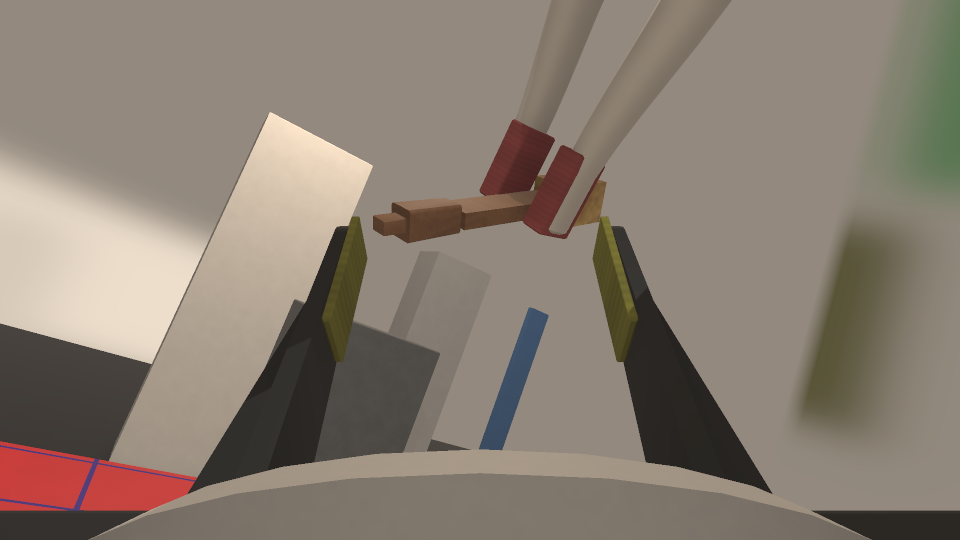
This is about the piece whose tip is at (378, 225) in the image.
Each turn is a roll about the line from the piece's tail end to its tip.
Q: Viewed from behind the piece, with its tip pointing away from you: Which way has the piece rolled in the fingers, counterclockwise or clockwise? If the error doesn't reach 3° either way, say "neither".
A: Clockwise
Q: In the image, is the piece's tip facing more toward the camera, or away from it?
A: Toward
